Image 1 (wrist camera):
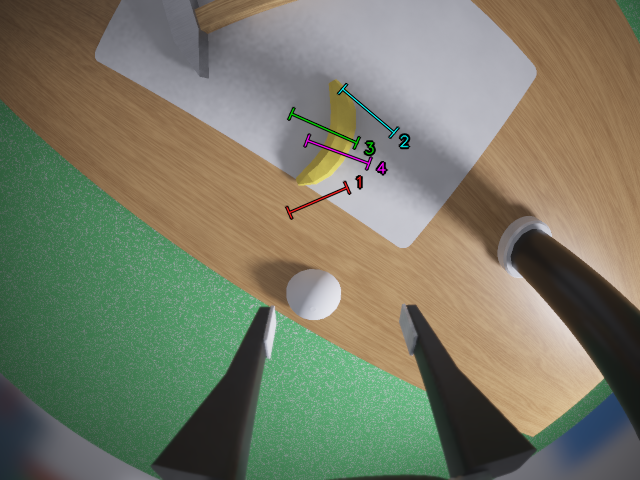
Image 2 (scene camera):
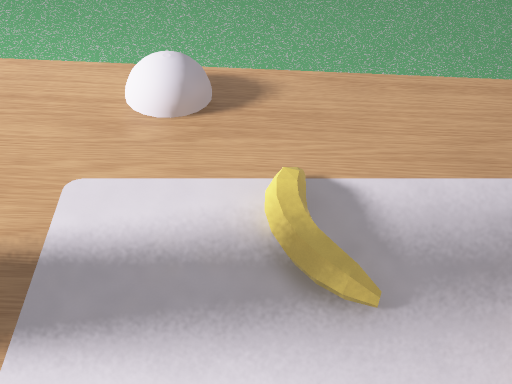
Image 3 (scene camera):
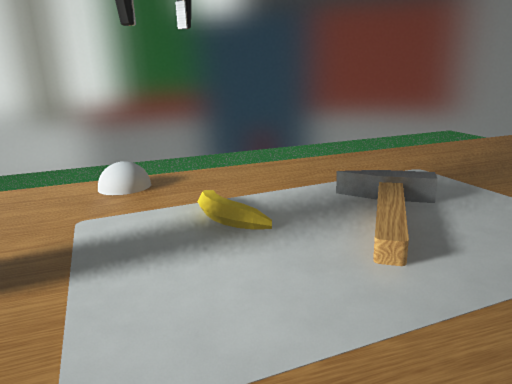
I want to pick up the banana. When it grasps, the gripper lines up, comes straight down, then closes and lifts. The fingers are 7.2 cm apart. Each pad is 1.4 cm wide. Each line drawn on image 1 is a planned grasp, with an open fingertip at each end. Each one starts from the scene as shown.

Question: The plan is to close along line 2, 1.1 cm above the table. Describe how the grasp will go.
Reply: A finger hits the banana on the way in.

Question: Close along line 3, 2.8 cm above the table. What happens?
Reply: The fingers miss it, and close on air.

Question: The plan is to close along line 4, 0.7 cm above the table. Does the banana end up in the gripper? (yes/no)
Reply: yes
